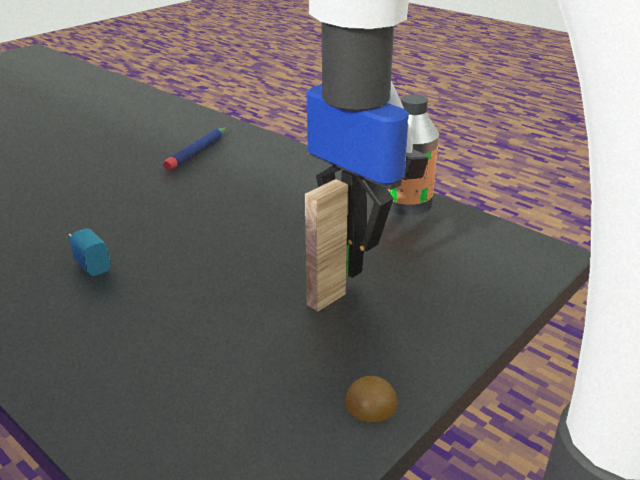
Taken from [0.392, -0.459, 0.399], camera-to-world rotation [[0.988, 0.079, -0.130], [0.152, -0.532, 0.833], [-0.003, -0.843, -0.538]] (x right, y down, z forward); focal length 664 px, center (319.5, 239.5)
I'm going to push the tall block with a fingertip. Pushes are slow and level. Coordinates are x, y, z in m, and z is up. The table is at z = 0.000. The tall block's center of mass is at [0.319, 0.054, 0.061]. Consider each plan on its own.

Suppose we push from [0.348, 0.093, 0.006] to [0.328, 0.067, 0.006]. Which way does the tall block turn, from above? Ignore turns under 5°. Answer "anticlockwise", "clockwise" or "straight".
straight

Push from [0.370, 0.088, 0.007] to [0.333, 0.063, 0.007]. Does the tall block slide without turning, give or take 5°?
Yes

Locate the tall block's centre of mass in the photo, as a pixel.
[326, 247]
